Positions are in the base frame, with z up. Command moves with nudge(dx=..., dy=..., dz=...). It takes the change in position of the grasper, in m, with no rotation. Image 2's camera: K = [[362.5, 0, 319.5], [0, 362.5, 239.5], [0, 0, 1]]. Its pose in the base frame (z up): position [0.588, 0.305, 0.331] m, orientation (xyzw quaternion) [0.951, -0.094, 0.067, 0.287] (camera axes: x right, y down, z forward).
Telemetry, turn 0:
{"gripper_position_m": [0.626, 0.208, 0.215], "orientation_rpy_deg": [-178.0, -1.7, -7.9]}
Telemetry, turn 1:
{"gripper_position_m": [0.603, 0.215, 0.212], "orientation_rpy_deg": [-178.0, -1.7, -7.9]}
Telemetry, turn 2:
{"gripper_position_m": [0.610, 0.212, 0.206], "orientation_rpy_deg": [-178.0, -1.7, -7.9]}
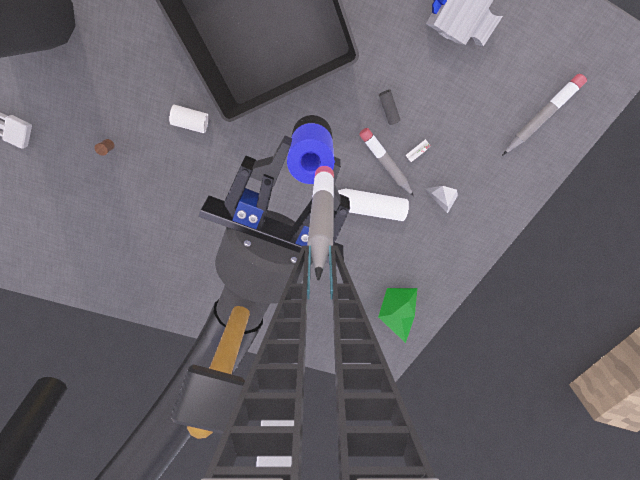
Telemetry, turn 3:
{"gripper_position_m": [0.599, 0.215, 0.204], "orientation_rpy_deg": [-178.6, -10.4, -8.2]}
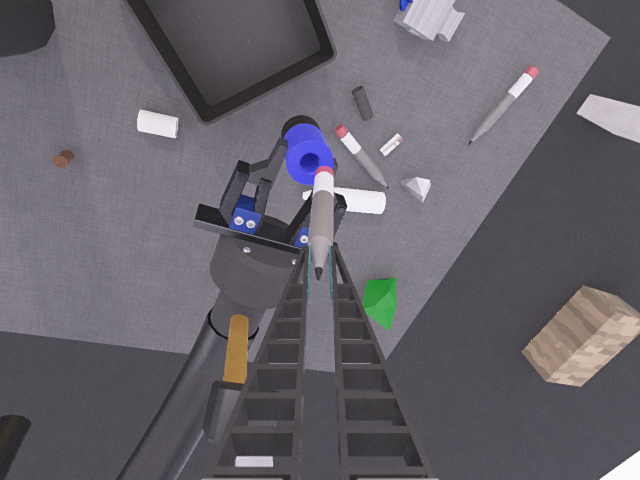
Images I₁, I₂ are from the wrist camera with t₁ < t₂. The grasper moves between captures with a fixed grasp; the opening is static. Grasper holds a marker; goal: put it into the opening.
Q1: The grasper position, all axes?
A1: [0.599, 0.215, 0.204]

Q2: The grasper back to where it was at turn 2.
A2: nudge(dx=0.011, dy=-0.003, dz=0.002)
